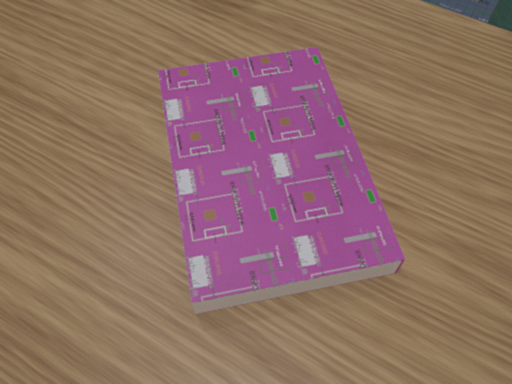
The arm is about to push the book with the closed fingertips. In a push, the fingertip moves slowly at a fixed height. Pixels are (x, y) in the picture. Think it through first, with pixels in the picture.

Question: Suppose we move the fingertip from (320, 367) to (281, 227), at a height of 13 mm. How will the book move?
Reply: Center of mass: (265, 161)
Looking along the push, its line passes 2 mm left of the center of mass.
That leaves almost no lever to turn it.
Answer: It slides along with almost no turn.
